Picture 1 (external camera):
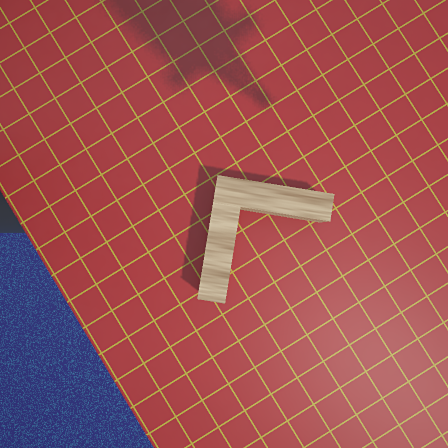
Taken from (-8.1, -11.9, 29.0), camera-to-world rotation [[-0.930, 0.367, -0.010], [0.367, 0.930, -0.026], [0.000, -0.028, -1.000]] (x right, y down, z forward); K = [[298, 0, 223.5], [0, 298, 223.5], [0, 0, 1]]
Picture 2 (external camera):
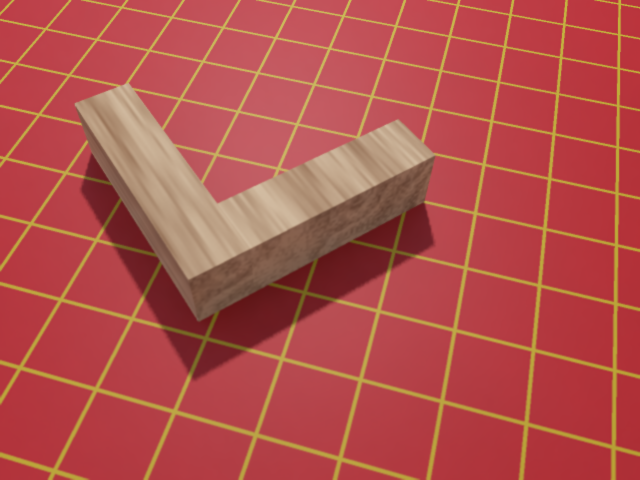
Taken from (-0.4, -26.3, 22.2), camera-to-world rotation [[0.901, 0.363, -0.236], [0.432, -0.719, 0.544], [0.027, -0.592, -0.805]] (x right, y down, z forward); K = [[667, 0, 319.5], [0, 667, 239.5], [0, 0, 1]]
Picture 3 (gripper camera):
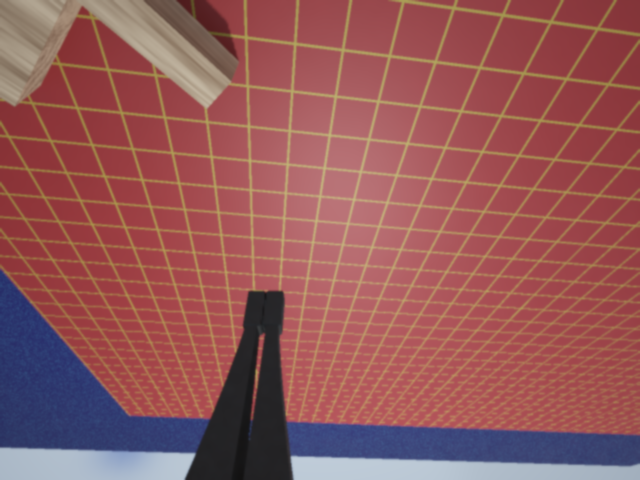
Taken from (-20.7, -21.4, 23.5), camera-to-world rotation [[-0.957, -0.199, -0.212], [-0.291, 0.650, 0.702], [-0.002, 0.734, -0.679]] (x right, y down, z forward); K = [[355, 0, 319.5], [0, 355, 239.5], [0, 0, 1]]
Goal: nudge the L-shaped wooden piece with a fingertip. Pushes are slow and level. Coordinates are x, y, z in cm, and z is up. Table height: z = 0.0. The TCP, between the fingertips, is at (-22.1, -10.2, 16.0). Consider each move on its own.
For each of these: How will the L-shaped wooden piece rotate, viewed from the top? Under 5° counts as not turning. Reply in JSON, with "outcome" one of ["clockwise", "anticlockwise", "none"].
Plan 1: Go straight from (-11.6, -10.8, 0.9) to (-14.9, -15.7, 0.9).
{"outcome": "anticlockwise"}
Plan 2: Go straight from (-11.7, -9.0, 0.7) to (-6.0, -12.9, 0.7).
{"outcome": "clockwise"}
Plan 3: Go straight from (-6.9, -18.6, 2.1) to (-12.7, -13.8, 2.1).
{"outcome": "clockwise"}
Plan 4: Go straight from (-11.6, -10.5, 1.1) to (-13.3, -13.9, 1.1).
{"outcome": "anticlockwise"}
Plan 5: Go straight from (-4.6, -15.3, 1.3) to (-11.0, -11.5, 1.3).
{"outcome": "none"}
